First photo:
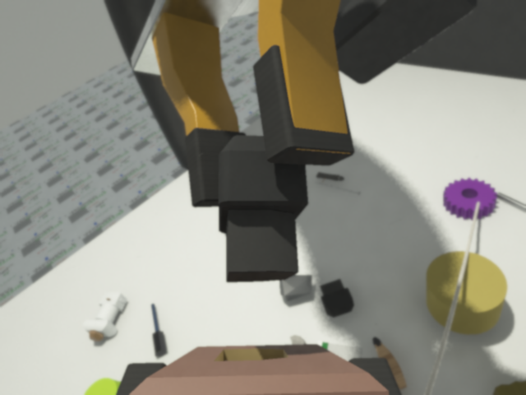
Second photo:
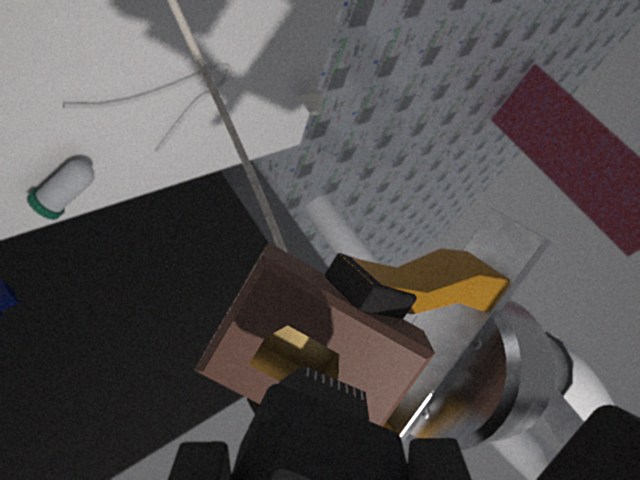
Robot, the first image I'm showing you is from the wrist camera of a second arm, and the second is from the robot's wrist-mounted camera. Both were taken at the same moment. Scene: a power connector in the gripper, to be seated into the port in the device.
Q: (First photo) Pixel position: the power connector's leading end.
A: (259, 277)
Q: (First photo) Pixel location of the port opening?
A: (252, 353)
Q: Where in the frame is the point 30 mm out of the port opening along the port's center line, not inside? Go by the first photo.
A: (251, 223)
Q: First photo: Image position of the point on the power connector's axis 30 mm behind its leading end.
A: (255, 155)
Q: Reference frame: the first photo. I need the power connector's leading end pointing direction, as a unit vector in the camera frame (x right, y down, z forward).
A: [0.03, 0.95, -0.31]
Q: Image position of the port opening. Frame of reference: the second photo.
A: (299, 362)
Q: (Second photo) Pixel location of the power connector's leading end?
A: (321, 403)
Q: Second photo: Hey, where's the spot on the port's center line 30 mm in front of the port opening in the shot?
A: (291, 439)
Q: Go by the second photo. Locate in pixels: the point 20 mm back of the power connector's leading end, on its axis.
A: (319, 469)
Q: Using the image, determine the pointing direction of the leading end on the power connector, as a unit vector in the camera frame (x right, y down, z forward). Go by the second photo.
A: [0.02, -0.24, 0.97]
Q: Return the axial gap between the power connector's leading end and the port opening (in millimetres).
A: 16 mm
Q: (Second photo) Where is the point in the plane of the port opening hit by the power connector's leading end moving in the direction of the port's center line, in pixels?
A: (321, 367)
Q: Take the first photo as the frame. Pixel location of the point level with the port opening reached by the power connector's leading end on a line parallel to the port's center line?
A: (261, 356)
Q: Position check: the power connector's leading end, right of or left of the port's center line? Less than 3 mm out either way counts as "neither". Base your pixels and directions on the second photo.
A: Right
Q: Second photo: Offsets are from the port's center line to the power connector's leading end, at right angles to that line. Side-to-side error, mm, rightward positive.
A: 6 mm
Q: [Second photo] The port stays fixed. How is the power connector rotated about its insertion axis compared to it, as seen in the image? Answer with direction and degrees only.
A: counterclockwise 6 degrees
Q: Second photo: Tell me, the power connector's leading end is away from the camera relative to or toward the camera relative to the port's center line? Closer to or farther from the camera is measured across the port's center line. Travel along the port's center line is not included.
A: Away
